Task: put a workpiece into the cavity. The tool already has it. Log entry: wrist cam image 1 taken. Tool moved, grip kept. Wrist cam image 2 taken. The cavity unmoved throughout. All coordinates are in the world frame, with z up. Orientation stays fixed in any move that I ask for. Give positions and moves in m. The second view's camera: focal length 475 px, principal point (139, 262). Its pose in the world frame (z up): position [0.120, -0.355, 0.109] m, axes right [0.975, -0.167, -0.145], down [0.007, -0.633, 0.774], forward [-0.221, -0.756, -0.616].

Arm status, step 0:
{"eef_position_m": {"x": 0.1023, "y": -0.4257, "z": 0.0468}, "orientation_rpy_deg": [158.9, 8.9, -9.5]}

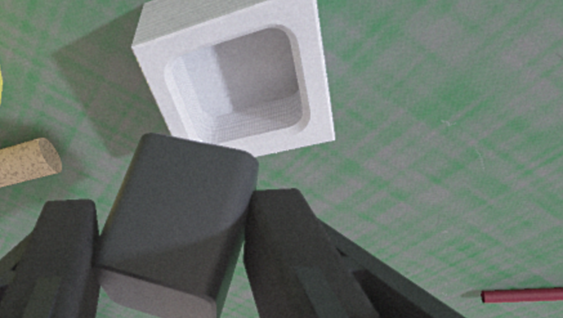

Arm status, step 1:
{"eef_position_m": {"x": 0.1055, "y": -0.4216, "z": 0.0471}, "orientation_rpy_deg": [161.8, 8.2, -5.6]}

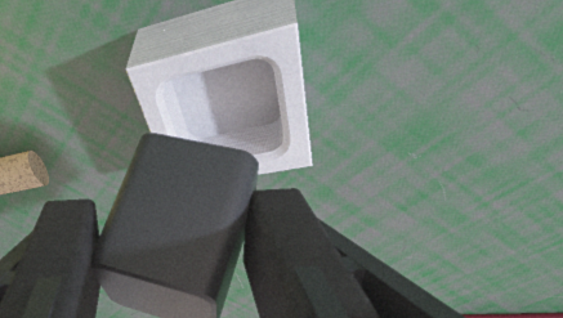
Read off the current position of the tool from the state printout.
{"x": 0.1055, "y": -0.4216, "z": 0.0471}

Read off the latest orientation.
[161.8, 8.2, -5.6]
